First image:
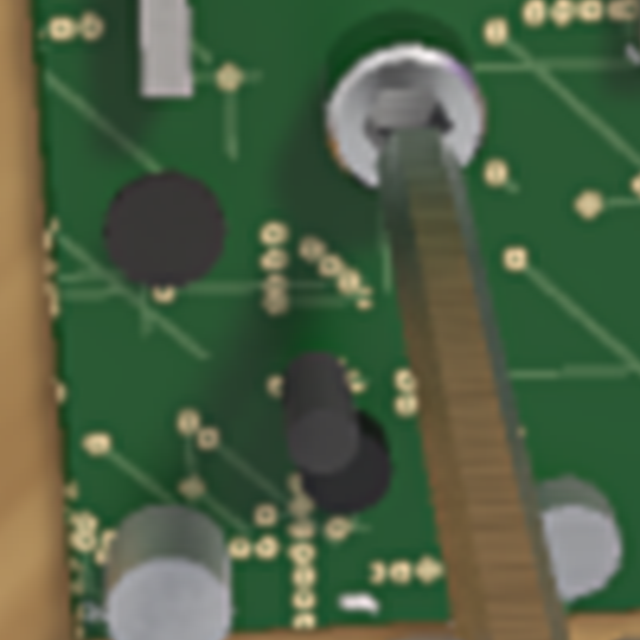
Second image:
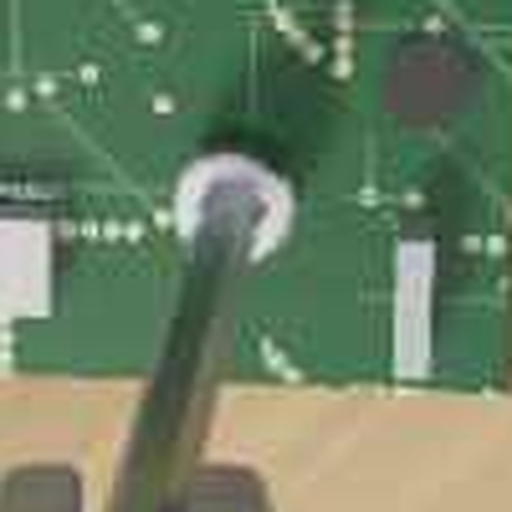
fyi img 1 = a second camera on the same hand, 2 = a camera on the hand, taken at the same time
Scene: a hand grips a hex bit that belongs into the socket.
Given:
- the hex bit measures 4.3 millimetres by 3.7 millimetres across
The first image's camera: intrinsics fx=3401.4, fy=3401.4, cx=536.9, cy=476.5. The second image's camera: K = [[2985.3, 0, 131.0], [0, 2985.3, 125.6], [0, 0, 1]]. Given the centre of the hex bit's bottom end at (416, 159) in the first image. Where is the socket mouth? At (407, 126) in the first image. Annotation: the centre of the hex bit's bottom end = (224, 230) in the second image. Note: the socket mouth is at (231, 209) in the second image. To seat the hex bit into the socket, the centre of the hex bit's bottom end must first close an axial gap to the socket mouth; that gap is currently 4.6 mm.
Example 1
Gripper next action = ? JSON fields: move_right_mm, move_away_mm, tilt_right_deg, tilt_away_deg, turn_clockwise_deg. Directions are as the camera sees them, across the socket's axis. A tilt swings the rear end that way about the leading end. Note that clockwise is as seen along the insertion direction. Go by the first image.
{"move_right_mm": -0.1, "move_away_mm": 0.0, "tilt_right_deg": 0, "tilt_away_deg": -1, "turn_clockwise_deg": 0}
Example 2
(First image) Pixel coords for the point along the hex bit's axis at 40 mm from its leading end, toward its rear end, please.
(494, 544)
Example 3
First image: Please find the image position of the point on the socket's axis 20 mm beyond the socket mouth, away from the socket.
(440, 284)
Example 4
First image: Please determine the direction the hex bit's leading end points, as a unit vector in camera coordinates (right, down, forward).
[-0.11, -0.47, 0.88]
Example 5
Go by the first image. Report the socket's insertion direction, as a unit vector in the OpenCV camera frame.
[-0.11, -0.46, 0.88]
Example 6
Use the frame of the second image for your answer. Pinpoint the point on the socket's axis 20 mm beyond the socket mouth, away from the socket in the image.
(206, 305)
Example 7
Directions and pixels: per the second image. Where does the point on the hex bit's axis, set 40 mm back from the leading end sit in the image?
(164, 448)
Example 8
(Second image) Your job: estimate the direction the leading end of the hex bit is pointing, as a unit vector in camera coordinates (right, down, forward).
[0.11, -0.25, 0.96]
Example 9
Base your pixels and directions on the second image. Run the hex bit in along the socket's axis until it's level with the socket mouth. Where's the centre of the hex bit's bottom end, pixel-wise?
(230, 209)
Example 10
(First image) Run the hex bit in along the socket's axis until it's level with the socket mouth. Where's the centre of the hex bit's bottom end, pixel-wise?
(409, 125)
